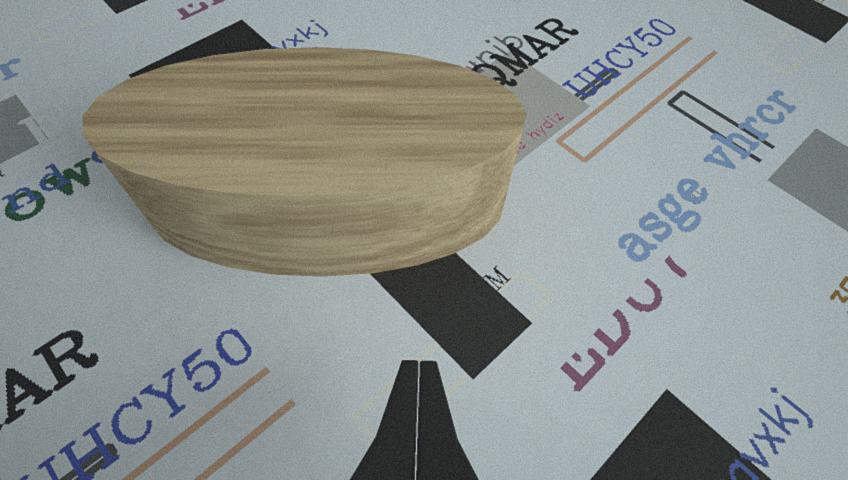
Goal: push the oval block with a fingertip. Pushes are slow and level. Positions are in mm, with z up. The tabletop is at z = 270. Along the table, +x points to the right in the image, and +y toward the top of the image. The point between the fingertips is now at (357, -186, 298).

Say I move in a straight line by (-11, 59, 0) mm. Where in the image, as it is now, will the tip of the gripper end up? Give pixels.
(377, 157)

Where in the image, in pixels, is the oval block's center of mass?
(318, 164)

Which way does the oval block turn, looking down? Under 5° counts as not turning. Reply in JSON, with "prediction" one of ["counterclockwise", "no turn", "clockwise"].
{"prediction": "counterclockwise"}
